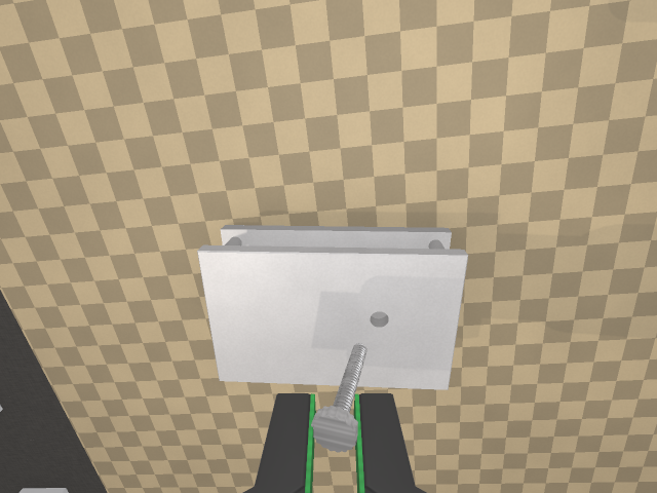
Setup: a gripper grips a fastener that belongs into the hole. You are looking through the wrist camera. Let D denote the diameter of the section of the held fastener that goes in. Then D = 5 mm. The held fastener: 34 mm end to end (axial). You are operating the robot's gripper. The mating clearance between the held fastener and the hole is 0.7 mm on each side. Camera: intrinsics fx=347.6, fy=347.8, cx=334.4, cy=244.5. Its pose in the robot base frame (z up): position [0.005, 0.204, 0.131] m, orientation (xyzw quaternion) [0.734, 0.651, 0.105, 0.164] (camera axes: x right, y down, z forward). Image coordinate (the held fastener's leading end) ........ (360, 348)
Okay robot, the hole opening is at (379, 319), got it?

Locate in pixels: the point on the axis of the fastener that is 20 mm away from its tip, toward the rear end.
(346, 392)
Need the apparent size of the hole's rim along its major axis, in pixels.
19
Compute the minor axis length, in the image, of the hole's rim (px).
16
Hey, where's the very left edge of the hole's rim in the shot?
(370, 319)
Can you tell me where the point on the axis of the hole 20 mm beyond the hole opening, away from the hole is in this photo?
(383, 358)
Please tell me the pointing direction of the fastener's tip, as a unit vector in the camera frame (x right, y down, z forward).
[0.26, -0.36, 0.90]
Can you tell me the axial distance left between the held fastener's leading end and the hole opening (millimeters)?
8
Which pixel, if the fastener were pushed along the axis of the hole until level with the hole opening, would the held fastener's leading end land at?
(360, 335)
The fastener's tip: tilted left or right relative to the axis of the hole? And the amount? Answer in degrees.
12° right
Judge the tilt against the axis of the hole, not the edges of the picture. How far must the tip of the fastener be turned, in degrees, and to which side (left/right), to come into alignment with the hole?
12 degrees, left
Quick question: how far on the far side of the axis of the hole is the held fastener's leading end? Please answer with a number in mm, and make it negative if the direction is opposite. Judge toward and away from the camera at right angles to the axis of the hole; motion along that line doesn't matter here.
6
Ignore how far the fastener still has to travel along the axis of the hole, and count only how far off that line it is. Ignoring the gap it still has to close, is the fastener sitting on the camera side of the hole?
No
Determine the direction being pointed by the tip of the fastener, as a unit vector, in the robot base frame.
[0.04, 0.20, -0.98]
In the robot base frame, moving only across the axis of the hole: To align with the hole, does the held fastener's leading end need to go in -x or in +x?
-x
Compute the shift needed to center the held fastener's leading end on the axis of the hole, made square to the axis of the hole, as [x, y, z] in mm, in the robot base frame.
[-5.9, 7.4, 0.0]
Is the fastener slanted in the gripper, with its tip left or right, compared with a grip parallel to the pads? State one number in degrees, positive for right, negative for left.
15
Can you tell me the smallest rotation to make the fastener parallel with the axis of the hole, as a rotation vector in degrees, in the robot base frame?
[-12, 2, 0]
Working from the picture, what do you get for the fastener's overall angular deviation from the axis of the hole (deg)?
12
